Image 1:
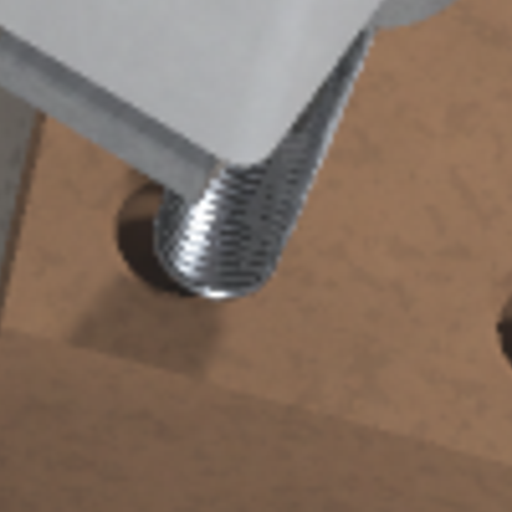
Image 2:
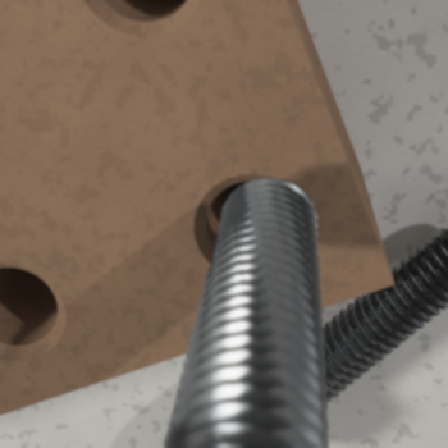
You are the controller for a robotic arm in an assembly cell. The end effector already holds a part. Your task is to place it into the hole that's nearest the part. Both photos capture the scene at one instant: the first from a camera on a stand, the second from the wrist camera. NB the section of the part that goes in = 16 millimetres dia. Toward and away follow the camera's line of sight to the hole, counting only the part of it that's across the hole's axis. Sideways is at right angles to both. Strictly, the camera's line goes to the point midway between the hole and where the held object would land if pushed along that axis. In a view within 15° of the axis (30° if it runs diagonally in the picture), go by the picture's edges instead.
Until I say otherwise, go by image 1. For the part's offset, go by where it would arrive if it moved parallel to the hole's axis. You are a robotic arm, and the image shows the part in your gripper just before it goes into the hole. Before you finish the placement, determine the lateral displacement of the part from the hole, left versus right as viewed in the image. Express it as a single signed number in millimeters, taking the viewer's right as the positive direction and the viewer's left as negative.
+4.2 mm

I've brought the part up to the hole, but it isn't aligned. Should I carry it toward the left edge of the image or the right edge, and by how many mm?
The left edge, 4.2 mm

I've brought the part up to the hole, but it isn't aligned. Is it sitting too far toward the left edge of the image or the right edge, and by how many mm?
The right edge, 4.2 mm

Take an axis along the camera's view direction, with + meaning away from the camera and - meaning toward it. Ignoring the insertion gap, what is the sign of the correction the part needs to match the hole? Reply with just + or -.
+

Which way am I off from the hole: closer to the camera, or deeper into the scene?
Closer to the camera.

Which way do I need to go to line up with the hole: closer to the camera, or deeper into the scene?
Deeper into the scene.
